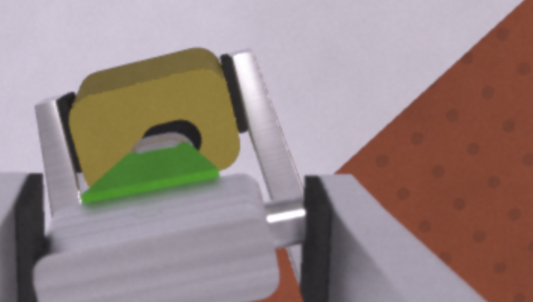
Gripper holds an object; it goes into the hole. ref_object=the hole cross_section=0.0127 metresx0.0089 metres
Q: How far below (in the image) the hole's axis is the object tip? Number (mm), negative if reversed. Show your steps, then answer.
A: Tip at (162, 156), hole at (171, 142)
Gap along the axis ≈ 22.2 mm
Pushed straight in, it lands at (162, 130)
Its miss has a component of 12.4 px up in the image
Scale that way ≈ 4.75 px/mm
Offset = 12.4 / 4.75 = 2.6 mm
=> -2.6
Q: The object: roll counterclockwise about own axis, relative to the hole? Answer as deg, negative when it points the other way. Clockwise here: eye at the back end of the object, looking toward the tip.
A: -3
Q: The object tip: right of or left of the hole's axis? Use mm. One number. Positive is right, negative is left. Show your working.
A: Tip at (162, 156), hole at (171, 142)
Gap along the axis ≈ 22.2 mm
Pushed straight in, it lands at (162, 130)
Its miss has a component of 8.8 px left
Scale that way ≈ 4.86 px/mm
Offset = 8.8 / 4.86 = 1.8 mm
=> -1.8
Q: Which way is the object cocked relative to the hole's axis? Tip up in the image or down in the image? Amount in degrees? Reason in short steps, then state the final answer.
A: Tip at (162, 156)
50 mm back along its center line: (158, 238)
If it were straight, that would be at (161, 237)
The difference has a component of 0.8 px down in the image
At about 6.47 px/mm, that's 0.8 / 6.47 = 0.1 mm
Its back end leans asin(0.1 / 50) = 0° that way
=> 0°
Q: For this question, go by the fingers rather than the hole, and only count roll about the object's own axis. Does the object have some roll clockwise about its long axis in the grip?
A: no
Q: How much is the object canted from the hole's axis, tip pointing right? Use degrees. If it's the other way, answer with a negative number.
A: 1
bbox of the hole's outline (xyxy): [141, 119, 201, 165]
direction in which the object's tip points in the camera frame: [-0.03, -0.30, 0.95]
